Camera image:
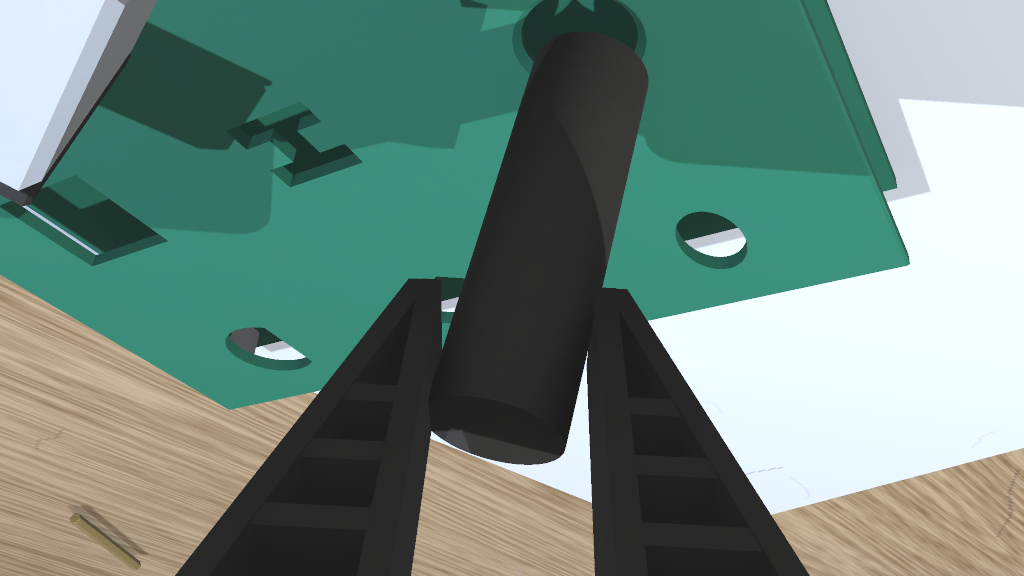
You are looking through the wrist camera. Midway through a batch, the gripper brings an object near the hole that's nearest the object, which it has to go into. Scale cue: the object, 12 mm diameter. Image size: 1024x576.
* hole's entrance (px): (578, 43)
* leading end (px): (590, 76)
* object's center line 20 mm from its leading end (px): (548, 230)
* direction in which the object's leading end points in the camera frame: [0.24, -0.82, 0.52]
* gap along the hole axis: 3.9 mm
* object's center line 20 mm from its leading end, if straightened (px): (582, 234)
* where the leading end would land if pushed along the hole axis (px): (591, 49)
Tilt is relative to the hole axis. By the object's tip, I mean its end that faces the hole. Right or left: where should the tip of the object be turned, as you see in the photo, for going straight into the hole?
left
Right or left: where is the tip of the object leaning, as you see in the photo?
right
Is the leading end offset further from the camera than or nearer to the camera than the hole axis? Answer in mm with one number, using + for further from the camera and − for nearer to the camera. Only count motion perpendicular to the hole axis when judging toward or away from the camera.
0.8
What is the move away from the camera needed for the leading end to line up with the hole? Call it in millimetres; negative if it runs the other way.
-0.8
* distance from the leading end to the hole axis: 1.6 mm
